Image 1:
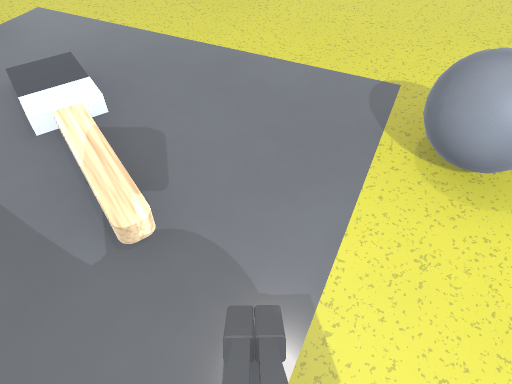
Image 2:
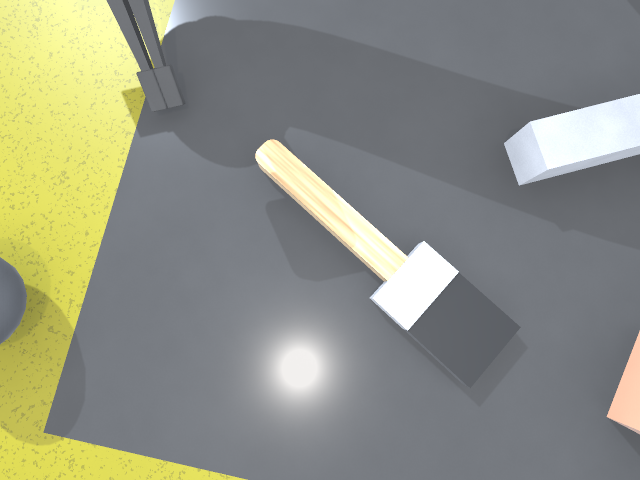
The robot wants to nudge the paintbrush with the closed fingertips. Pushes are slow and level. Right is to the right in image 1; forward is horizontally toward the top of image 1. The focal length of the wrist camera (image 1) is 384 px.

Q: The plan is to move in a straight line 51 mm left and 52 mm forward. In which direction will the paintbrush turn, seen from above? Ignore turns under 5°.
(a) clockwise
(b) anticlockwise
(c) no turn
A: c

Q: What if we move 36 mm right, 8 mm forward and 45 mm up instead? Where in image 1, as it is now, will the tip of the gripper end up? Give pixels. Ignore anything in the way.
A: (369, 223)
